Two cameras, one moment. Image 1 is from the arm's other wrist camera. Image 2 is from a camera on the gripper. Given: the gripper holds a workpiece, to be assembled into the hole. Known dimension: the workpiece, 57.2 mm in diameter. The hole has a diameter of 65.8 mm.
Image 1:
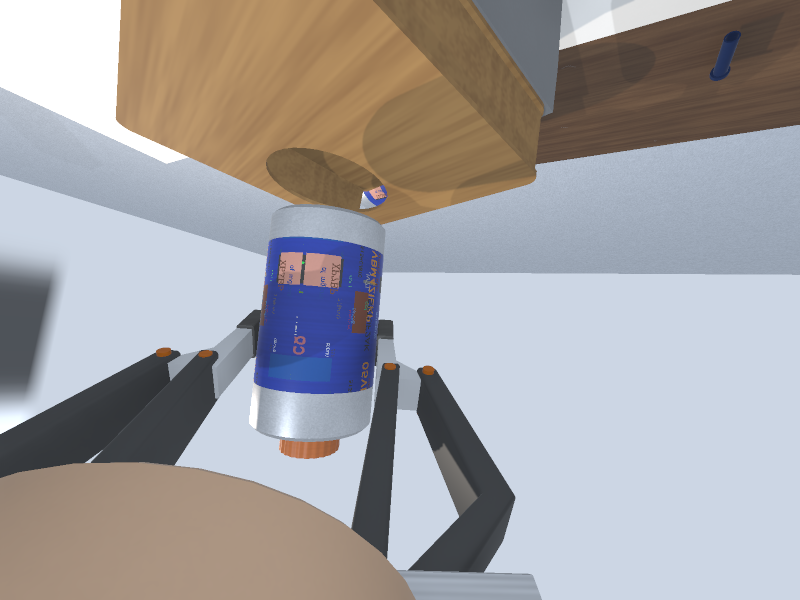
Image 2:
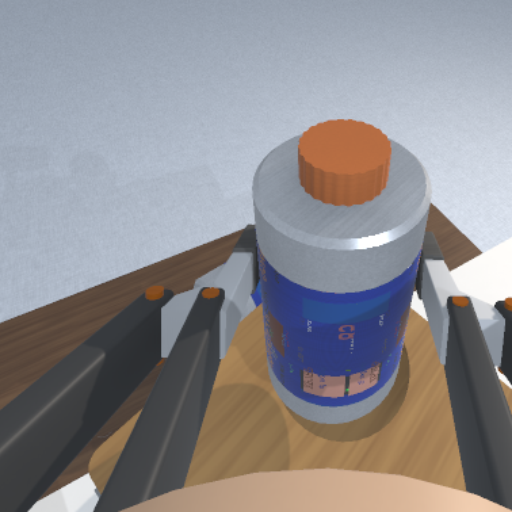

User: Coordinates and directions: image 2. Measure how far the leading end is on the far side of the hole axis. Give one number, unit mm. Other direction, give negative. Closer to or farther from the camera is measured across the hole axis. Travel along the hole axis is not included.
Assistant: -9

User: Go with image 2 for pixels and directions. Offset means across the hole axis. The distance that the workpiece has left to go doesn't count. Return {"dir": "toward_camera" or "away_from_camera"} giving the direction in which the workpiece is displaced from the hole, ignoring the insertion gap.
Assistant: {"dir": "toward_camera"}

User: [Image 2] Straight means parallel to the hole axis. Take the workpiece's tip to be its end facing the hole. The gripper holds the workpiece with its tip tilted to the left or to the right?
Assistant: The tip is tilted to the right.

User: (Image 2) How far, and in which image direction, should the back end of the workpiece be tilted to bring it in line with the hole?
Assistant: 6° to the right

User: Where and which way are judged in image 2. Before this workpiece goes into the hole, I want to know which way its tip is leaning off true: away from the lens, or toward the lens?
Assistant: Toward the lens

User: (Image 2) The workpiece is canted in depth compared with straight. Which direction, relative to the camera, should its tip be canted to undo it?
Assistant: Away from the camera

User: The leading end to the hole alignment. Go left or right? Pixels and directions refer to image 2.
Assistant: Right

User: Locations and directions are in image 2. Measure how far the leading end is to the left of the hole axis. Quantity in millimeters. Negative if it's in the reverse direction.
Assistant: 5
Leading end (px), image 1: [330, 223]
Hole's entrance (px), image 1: [328, 185]
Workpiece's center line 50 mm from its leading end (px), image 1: [321, 319]
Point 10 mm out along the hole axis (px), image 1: [325, 202]
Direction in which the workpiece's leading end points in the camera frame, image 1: [0.08, -0.99, 0.07]
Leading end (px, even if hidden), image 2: [334, 352]
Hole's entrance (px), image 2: [343, 360]
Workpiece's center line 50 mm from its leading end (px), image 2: [338, 277]
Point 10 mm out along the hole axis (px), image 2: [346, 350]
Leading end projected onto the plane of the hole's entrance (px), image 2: [328, 376]
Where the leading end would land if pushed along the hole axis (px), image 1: [339, 180]

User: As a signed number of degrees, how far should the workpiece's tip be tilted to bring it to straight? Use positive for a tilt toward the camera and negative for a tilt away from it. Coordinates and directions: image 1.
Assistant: -3°

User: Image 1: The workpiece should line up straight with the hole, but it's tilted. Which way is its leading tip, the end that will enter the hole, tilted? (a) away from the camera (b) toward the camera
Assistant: b
